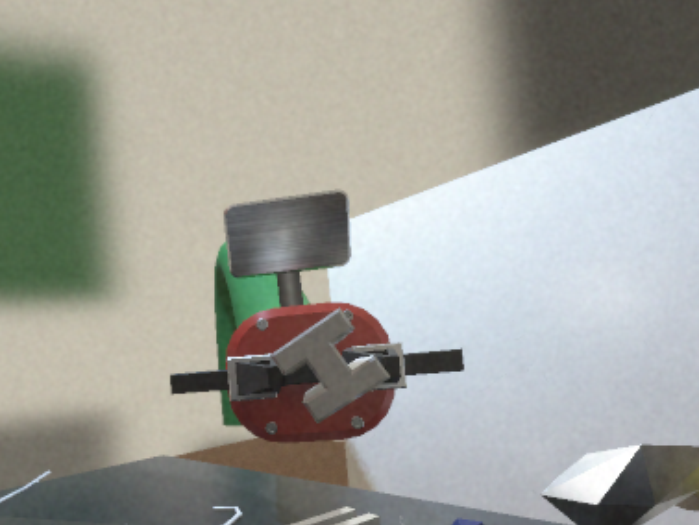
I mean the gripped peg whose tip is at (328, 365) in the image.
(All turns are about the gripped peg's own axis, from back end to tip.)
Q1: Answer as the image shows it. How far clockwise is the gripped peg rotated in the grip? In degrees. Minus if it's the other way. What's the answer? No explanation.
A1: -29
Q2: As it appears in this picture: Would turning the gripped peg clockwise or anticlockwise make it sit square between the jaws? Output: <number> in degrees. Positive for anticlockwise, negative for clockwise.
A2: -29
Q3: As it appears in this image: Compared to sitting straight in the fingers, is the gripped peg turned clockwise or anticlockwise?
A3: anticlockwise
